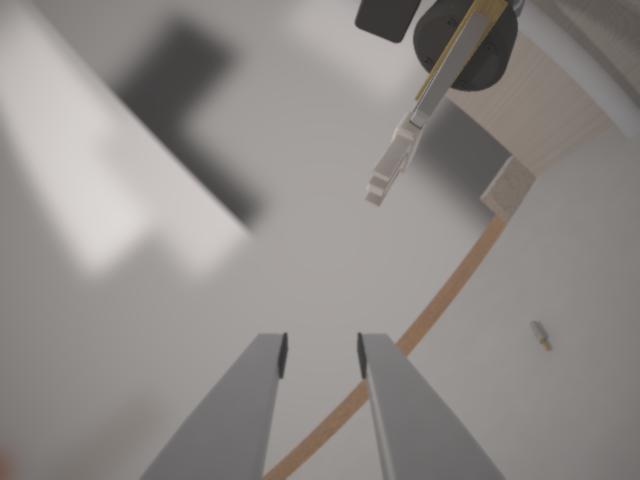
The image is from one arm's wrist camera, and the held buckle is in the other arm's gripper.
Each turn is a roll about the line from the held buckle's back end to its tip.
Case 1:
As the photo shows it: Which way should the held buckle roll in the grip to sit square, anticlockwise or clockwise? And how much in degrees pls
clockwise, 12°
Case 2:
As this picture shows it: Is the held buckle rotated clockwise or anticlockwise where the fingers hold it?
anticlockwise
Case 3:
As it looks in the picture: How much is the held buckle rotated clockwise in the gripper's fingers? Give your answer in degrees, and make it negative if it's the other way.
-12
